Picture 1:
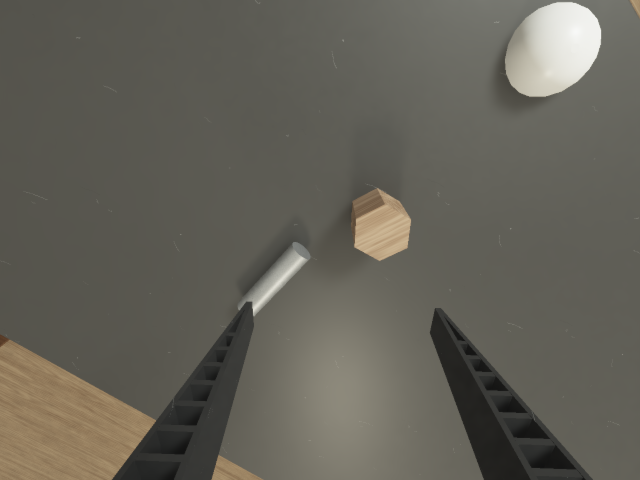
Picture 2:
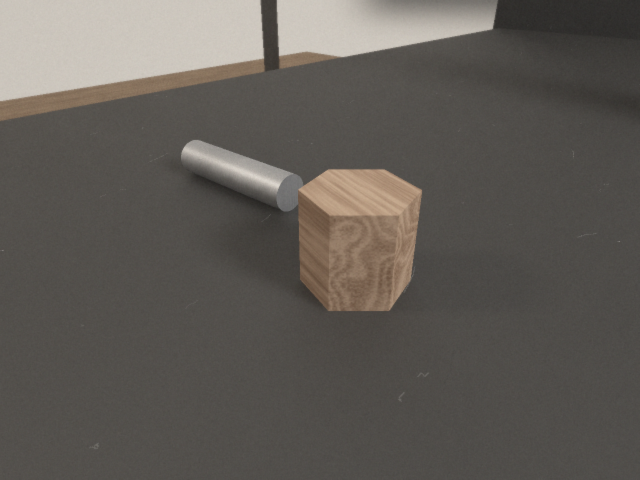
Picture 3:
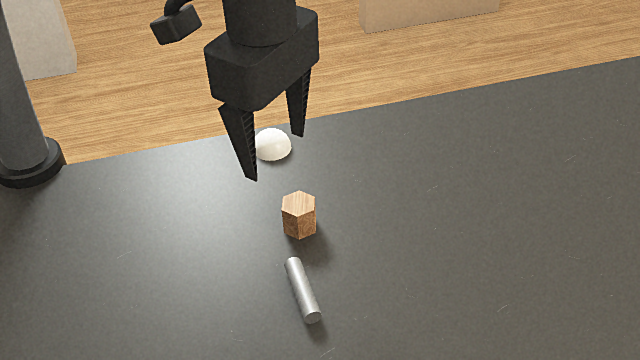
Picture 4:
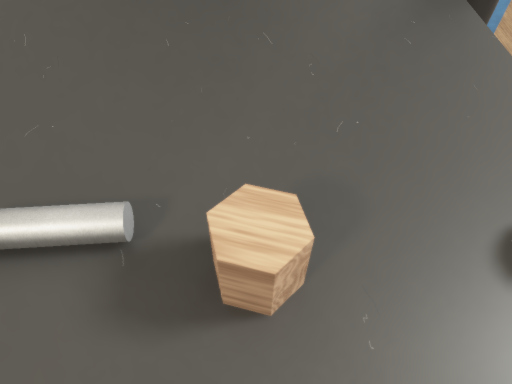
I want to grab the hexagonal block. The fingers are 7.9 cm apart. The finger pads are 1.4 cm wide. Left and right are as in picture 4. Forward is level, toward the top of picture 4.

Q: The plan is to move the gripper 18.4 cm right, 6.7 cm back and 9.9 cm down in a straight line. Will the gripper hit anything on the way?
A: No
